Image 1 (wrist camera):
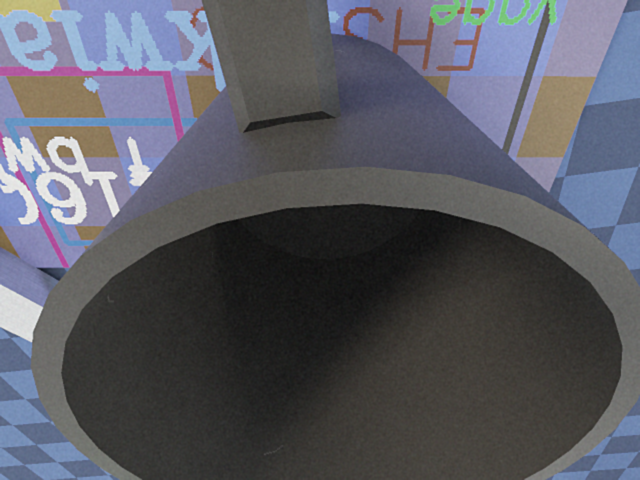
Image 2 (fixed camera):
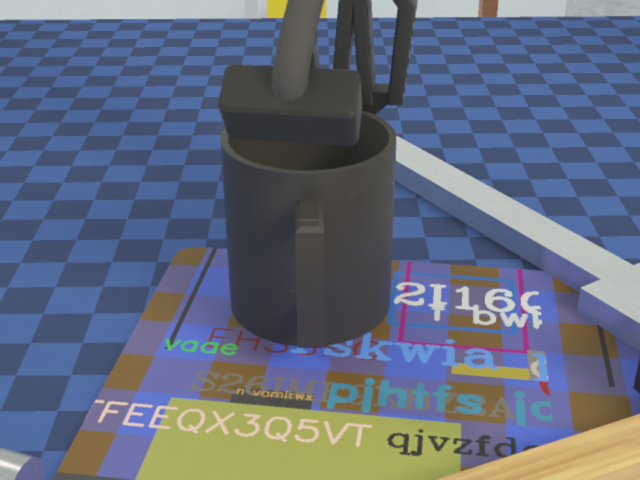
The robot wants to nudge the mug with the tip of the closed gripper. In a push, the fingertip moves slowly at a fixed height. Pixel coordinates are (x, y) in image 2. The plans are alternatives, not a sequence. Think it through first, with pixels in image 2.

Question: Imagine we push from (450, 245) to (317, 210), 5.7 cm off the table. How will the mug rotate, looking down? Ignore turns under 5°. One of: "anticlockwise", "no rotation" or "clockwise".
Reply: Center of mass: (309, 239)
The line of the push goes through the center of mass.
That leaves almost no lever to turn it.
Answer: no rotation

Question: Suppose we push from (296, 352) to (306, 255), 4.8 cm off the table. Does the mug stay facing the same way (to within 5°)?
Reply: Center of mass: (309, 239)
The line of the push goes through the center of mass.
That leaves almost no lever to turn it.
Answer: Yes
